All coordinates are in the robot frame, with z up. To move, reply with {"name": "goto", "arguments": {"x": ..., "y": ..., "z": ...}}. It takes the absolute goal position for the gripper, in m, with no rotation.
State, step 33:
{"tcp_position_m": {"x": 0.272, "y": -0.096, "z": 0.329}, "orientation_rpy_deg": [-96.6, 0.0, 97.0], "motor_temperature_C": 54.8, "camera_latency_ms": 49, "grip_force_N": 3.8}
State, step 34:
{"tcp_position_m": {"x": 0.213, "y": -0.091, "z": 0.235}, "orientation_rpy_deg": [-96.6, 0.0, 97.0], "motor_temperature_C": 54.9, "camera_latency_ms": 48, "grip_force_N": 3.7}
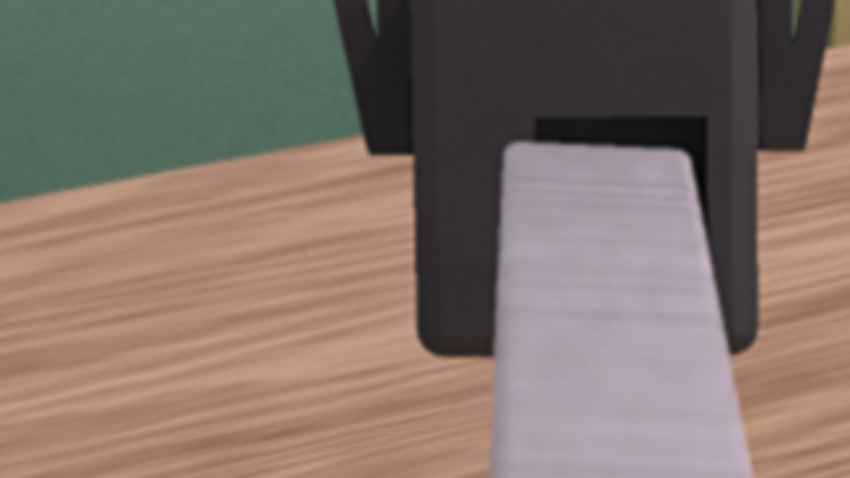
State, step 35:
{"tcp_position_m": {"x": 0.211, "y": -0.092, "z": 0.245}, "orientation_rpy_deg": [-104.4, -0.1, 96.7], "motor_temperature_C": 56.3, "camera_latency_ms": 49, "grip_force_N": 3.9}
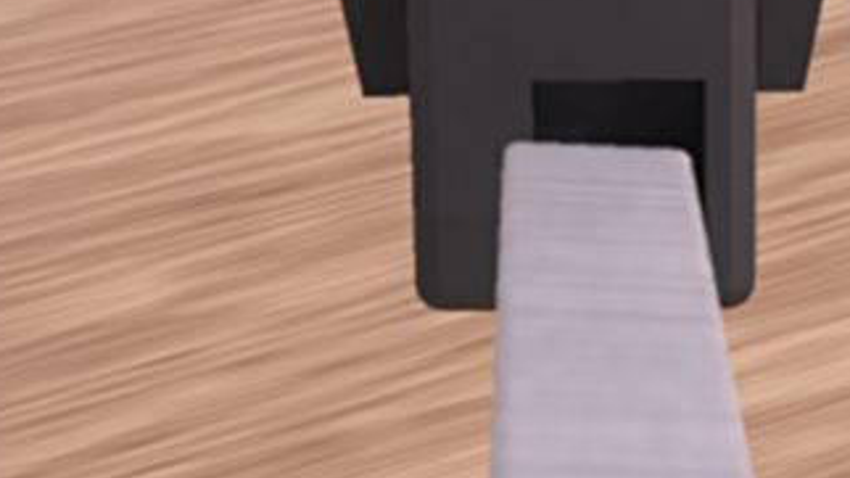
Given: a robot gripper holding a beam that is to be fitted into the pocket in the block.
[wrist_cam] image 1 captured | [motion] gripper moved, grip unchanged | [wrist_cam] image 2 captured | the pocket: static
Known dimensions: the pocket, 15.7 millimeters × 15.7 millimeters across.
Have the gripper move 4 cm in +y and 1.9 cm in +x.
{"name": "goto", "arguments": {"x": 0.230, "y": -0.052, "z": 0.245}}
